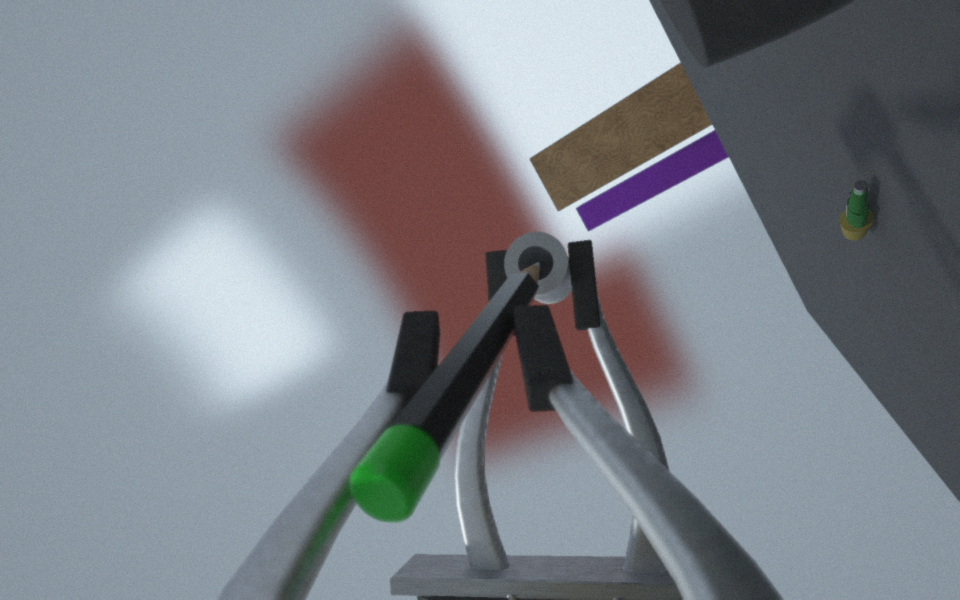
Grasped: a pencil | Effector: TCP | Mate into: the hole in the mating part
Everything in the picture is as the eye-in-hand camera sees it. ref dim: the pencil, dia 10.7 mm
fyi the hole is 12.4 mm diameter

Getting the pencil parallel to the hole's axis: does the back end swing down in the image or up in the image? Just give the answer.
up
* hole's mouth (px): [535, 263]
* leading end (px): [538, 263]
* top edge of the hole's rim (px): [535, 245]
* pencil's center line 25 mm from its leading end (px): [521, 288]
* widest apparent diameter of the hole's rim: 36 px
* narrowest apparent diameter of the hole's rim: 34 px
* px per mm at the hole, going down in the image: 2.8
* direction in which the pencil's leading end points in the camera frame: [0.30, -0.36, 0.88]
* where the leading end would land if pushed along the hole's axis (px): [539, 264]
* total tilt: 25.4 degrees
